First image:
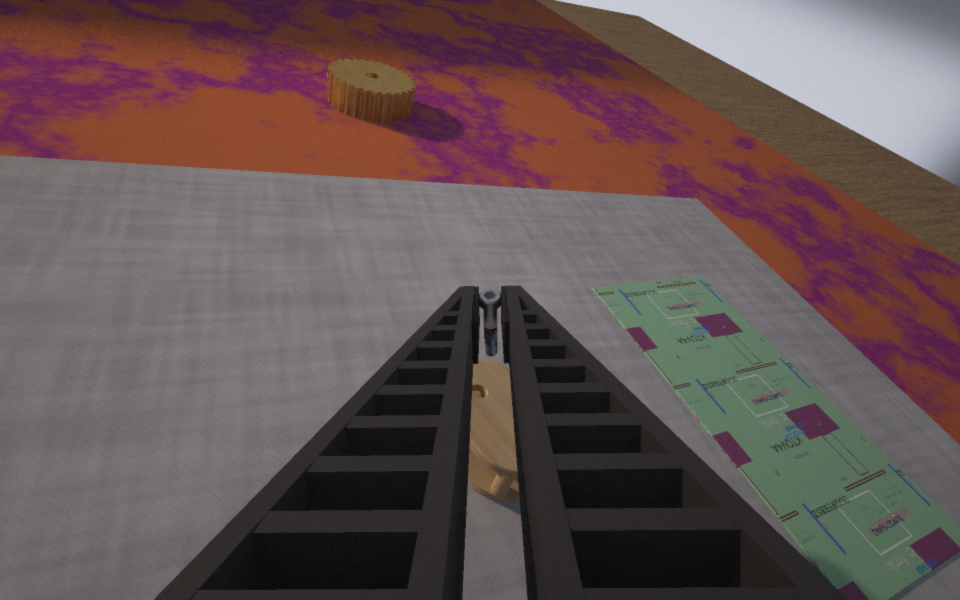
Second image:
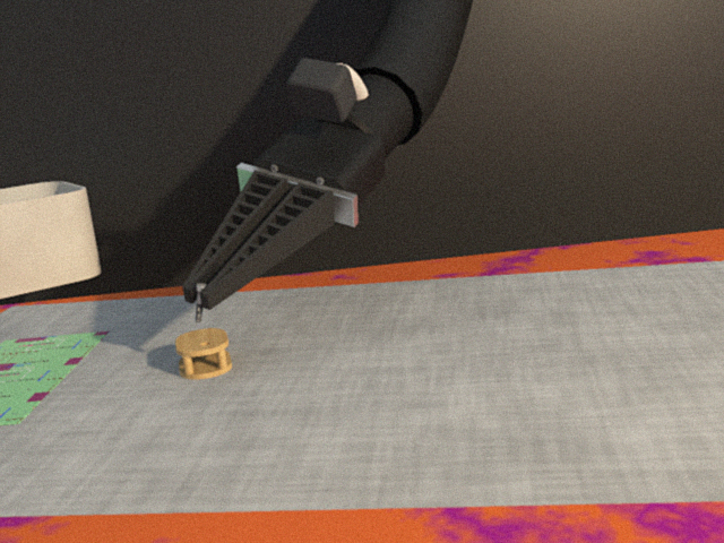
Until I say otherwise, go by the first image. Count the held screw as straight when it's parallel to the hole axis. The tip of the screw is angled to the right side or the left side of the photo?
It is angled to the right side.

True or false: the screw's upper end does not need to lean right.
false

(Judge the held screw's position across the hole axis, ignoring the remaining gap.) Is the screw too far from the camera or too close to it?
Too far from the camera, by 3.1 mm.

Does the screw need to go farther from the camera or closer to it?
Closer to the camera, by 3.1 mm.

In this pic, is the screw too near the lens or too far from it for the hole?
Too far

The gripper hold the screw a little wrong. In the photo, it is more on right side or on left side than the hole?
Left side

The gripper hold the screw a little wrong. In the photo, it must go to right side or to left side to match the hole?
Right side

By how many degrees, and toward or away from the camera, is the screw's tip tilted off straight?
5 degrees, away from the camera.
